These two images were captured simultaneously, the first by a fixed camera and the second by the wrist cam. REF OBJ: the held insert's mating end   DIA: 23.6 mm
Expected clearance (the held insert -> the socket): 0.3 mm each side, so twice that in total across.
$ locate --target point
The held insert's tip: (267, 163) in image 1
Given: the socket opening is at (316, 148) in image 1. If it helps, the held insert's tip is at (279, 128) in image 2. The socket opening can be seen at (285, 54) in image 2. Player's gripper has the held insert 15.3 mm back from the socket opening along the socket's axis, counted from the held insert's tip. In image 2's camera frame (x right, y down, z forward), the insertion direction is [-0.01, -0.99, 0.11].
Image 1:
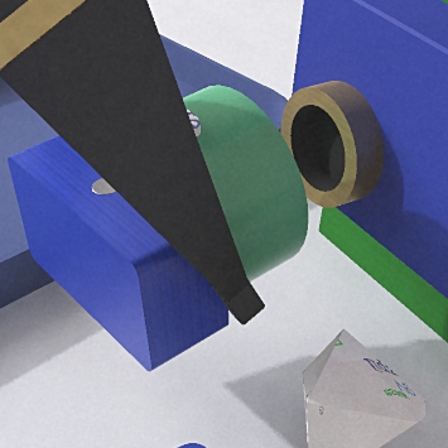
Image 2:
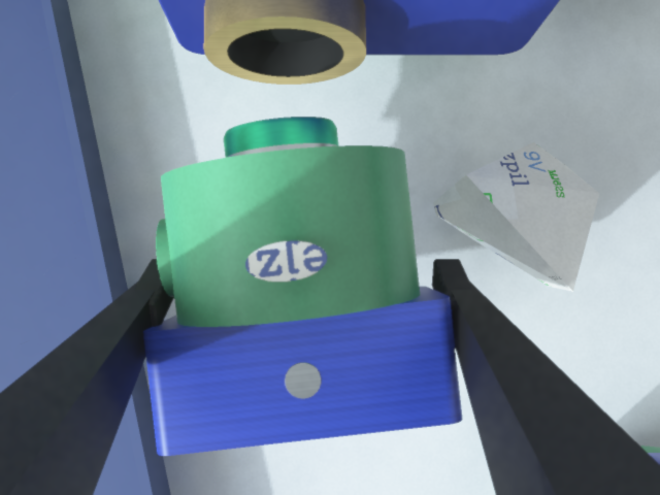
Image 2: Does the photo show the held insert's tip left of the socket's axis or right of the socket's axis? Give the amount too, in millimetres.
1 mm left
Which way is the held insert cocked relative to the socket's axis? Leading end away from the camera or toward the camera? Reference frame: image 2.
Toward
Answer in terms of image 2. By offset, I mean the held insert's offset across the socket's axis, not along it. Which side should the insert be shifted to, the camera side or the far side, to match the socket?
The camera side, 1 mm.
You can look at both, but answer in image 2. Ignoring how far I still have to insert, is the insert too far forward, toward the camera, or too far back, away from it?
It's too far back.
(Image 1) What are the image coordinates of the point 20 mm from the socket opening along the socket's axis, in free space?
(256, 166)
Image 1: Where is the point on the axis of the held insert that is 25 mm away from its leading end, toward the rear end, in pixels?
(193, 202)
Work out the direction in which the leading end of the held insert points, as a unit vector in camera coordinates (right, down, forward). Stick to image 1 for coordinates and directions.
[0.79, -0.44, 0.43]
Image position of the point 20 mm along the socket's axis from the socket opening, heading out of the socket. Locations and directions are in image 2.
(285, 148)
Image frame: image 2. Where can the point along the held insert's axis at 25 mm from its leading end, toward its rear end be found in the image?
(293, 248)
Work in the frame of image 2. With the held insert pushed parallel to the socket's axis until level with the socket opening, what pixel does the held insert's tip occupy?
(279, 57)
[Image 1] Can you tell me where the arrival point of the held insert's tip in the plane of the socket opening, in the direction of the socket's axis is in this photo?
(313, 150)
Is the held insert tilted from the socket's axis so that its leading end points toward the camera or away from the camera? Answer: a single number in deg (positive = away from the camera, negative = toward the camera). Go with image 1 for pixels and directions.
0
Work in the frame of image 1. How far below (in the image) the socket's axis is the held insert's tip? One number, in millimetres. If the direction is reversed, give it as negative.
0
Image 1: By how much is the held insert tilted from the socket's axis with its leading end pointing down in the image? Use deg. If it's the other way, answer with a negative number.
-9
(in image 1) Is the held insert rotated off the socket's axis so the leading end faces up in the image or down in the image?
Up
